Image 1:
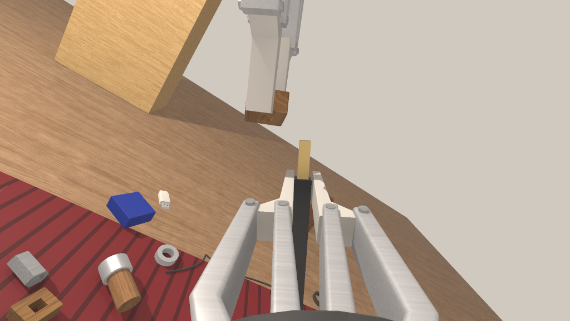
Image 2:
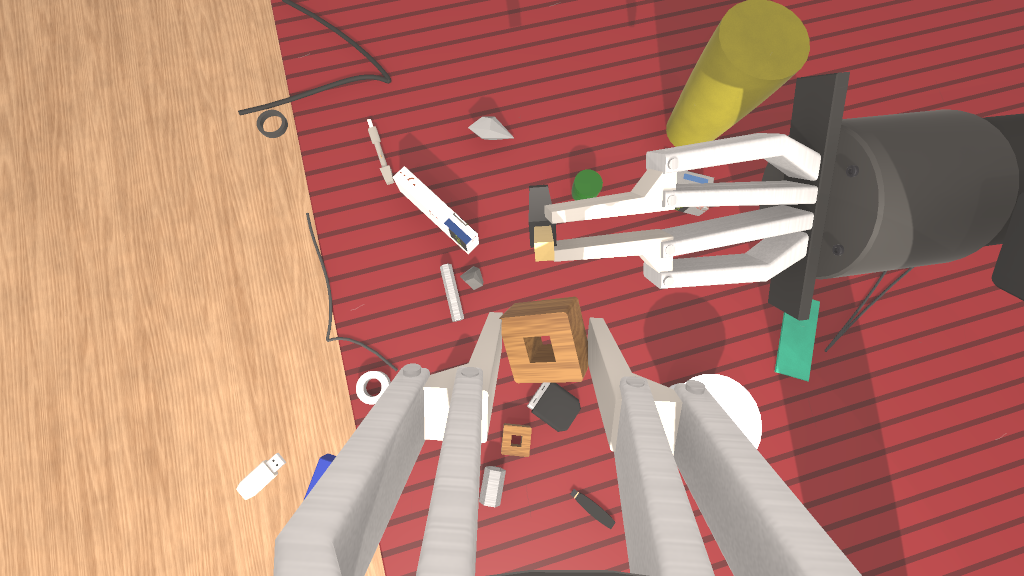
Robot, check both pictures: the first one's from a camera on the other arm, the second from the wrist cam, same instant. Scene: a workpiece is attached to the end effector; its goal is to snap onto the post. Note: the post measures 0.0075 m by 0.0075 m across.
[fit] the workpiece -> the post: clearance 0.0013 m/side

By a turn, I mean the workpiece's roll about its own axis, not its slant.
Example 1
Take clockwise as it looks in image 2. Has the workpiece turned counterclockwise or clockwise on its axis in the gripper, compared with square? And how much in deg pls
18 deg counterclockwise

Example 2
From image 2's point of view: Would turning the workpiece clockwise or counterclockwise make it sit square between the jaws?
clockwise

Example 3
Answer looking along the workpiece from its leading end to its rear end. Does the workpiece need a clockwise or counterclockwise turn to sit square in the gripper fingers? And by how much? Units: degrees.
18 deg counterclockwise

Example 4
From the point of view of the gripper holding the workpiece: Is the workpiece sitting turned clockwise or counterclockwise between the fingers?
counterclockwise
